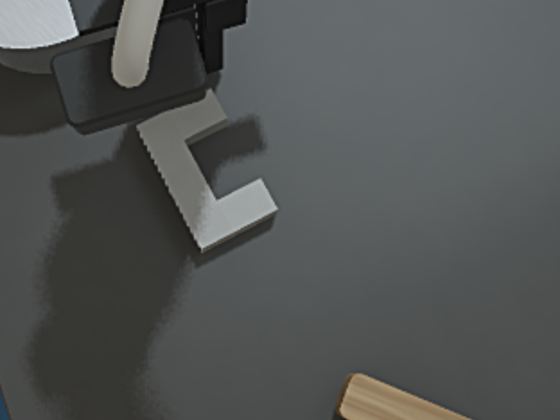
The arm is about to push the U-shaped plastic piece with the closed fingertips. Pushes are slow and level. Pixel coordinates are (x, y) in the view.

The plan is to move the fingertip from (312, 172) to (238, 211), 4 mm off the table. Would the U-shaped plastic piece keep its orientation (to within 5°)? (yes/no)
no
